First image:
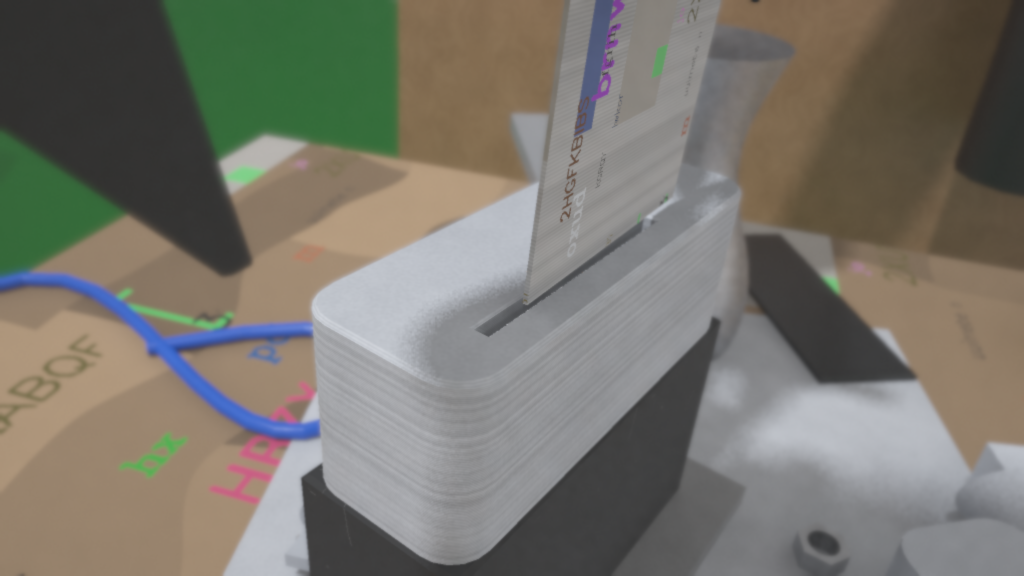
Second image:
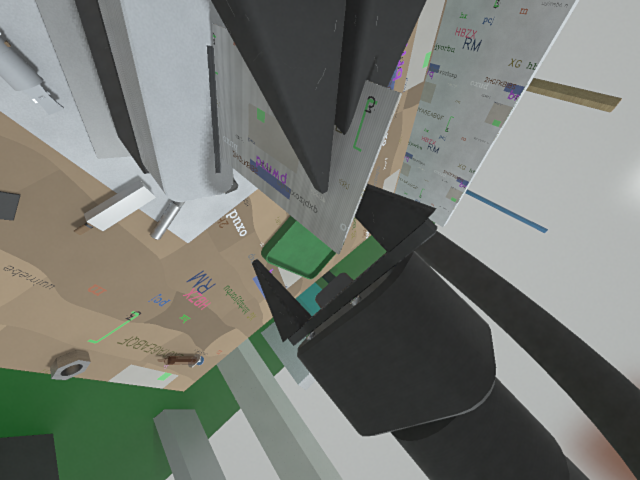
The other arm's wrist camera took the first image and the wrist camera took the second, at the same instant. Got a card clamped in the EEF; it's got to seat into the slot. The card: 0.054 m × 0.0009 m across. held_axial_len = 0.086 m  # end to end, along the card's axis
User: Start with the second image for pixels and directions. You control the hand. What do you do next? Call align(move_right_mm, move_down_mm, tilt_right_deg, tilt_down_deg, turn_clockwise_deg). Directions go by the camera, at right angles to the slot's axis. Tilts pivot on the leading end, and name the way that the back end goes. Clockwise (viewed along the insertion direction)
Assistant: align(-3.3, 7.6, -3, -2, 1)
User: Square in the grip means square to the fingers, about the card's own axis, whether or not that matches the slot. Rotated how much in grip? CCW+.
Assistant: -14°
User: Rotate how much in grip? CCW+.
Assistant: +14°
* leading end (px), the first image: (607, 243)
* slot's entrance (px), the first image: (578, 265)
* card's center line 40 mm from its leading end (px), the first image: (651, 26)
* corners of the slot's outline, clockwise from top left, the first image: (473, 327), (644, 214), (657, 219), (488, 334)
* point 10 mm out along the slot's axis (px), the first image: (585, 215)
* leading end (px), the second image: (217, 101)
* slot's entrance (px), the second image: (215, 119)
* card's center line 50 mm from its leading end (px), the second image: (287, 145)
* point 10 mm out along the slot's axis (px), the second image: (225, 126)
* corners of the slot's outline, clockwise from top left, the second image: (207, 45), (214, 46), (221, 173), (216, 173)
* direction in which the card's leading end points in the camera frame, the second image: [-0.70, -0.58, 0.42]
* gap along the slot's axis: 1.6 mm
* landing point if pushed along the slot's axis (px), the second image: (216, 100)
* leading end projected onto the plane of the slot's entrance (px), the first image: (606, 251)
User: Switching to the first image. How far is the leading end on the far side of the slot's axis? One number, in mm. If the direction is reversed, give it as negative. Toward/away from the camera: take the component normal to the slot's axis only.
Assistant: 6.9
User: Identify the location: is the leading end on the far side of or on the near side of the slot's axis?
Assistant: far side
